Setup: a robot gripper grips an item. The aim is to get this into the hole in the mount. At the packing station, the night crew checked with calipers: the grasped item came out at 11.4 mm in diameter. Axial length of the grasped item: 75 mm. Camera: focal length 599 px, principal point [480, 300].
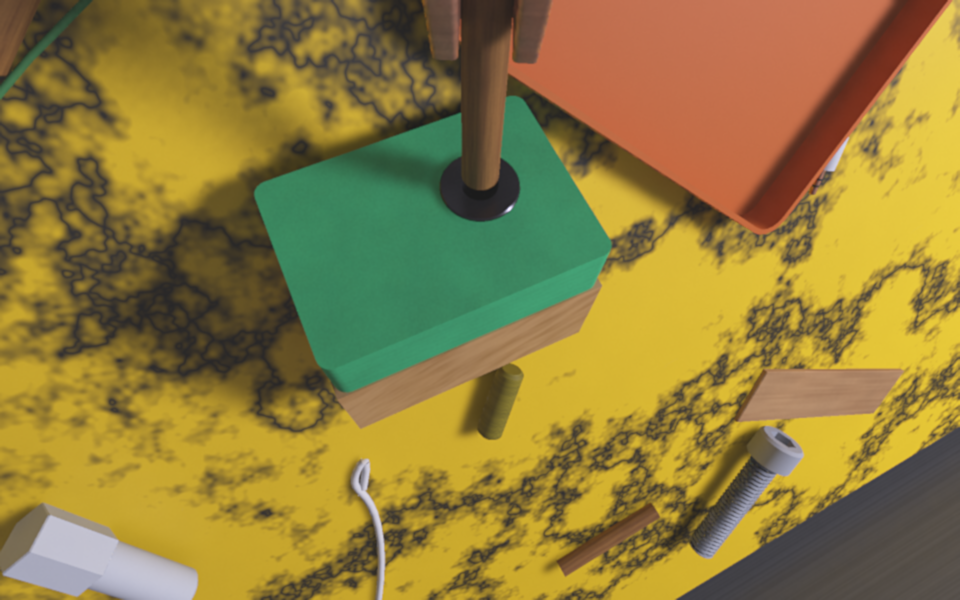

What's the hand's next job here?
It's lined up and straight, so guide it straight in.
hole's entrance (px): [480, 184]
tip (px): [480, 174]
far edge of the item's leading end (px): [480, 159]
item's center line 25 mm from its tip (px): [482, 118]
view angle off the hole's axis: 34 deg
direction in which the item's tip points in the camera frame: [-0.02, 0.41, 0.91]
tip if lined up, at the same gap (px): [480, 174]
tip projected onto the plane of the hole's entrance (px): [479, 184]
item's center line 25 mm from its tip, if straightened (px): [482, 119]
